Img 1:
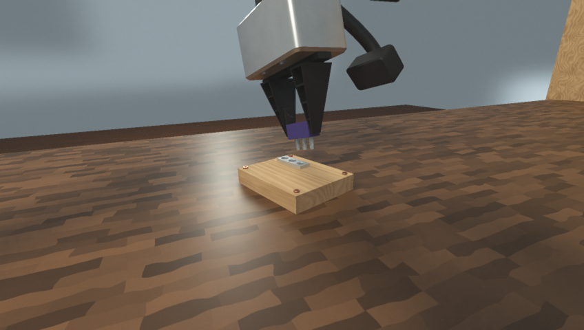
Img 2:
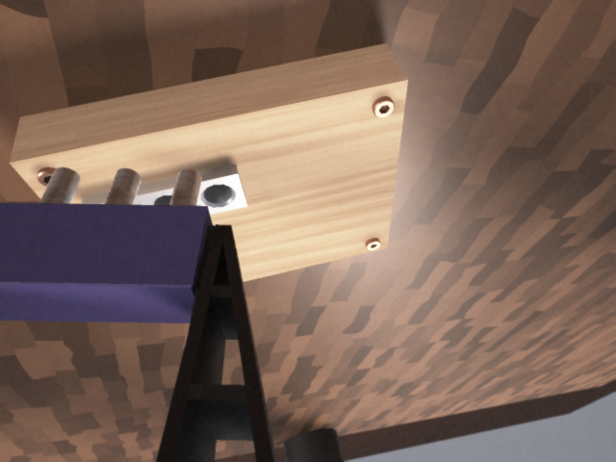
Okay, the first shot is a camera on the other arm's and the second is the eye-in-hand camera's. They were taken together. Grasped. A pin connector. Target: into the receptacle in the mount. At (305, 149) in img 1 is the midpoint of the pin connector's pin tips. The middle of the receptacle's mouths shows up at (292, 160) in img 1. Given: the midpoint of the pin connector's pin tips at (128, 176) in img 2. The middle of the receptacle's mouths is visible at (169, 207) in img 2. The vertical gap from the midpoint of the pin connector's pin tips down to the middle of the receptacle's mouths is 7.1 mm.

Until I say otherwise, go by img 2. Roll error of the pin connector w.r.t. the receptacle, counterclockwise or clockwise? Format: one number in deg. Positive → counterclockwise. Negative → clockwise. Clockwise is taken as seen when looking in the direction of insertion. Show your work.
Across its leading end, its midline runs from (56, 175) to (200, 177)
Matched to the receptacle, that would run from (59, 179) to (199, 173)
So it's rolled about 5° clockwise
So: -5
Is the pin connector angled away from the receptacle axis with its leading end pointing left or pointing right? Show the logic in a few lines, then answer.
Leading end at (128, 176)
20 mm back along its center line: (99, 262)
If it were straight, that would be at (127, 259)
The difference has a component of 29.1 px left
At about 6.39 px/mm, that's 29.1 / 6.39 = 4.6 mm
Its rear end leans asin(4.6 / 20) = 13° that way, so its leading end points right
So: Right
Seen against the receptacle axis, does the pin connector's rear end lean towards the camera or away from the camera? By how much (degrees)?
4° away
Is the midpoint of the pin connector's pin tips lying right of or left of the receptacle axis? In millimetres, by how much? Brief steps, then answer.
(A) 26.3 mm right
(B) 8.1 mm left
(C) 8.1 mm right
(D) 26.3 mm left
Leading end at (128, 176), receptacle at (169, 207)
Gap along the axis ≈ 7.1 mm
Pushed straight in, it lands at (129, 152)
Its miss has a component of 38.5 px left
Scale that way ≈ 4.76 px/mm
Offset = 38.5 / 4.76 = 8.1 mm
So: B
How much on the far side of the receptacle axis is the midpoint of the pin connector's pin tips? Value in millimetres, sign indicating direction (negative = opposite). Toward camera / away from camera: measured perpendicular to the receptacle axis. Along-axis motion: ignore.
-17.1
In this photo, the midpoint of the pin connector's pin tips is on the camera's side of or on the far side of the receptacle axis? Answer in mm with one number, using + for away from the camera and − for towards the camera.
-17.1
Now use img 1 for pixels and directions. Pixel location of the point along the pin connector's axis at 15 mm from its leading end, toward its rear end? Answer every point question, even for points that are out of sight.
(303, 134)
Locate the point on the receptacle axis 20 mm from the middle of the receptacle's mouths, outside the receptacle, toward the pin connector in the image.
(292, 140)
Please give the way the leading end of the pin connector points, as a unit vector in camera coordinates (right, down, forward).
[0.17, 0.98, 0.13]
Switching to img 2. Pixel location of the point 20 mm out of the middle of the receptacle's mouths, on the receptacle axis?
(172, 277)
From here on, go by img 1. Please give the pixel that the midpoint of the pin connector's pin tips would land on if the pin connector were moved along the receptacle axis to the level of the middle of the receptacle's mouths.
(305, 156)
